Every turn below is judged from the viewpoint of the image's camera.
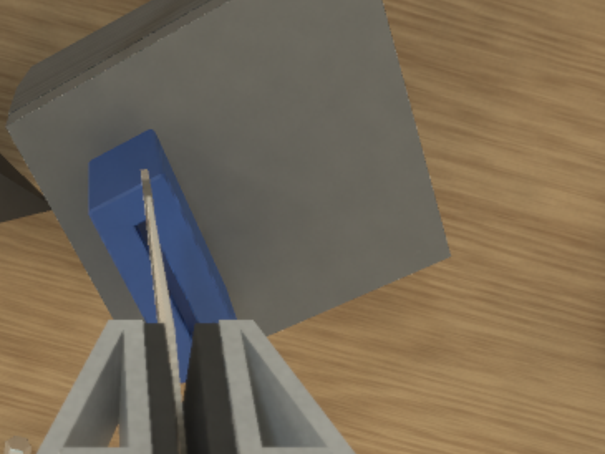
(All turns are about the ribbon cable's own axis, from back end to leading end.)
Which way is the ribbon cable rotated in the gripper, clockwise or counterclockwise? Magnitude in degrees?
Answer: counterclockwise, 9°
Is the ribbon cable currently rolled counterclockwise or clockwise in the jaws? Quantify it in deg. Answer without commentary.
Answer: counterclockwise, 9°
